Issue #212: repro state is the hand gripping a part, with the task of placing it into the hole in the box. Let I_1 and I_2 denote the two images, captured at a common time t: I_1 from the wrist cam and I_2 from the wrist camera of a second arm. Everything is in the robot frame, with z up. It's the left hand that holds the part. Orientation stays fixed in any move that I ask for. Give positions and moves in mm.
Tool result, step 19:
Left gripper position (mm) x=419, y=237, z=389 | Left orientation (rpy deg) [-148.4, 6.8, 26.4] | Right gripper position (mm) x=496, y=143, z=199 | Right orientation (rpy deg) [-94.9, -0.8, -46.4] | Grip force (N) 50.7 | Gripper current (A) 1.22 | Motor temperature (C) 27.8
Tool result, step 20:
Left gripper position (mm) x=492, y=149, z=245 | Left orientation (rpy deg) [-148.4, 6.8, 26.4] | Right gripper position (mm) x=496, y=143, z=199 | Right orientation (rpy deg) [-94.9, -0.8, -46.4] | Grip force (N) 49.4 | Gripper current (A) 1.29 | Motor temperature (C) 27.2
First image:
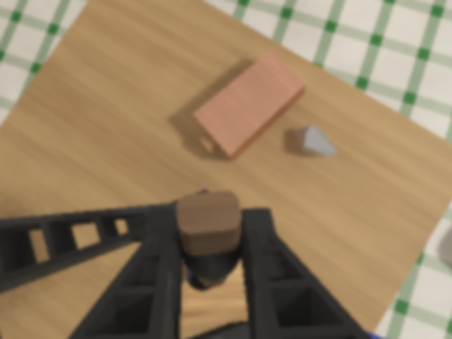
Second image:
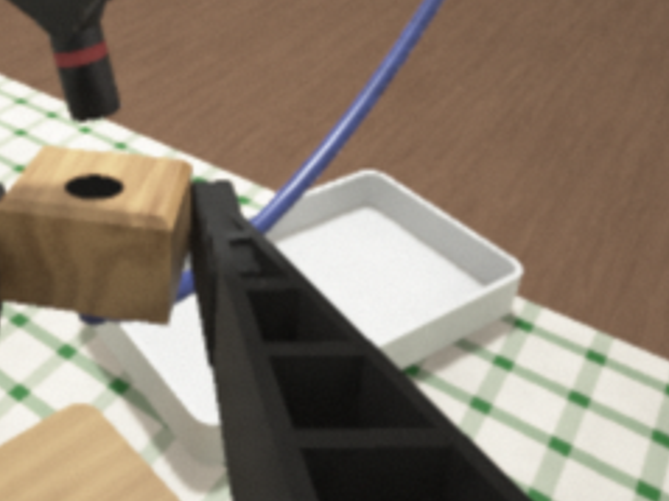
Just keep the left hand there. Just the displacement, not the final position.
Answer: x=0, y=0, z=0

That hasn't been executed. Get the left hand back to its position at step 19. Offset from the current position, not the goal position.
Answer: x=-73, y=88, z=144
